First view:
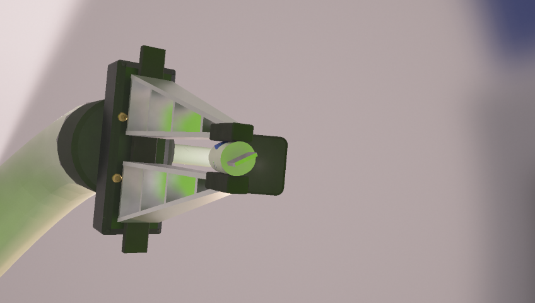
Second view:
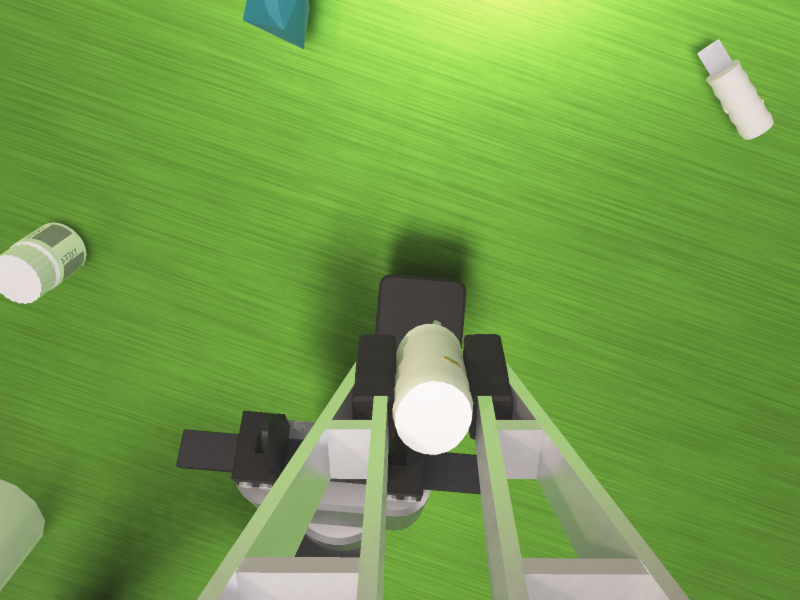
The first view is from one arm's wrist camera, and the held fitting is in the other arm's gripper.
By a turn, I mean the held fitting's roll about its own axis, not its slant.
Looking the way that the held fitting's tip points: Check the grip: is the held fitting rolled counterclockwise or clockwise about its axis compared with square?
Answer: Clockwise
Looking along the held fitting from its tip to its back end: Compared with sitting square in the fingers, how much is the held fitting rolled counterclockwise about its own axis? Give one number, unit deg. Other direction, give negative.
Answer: +29
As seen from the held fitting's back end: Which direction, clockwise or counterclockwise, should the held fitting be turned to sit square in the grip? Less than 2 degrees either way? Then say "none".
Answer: Counterclockwise
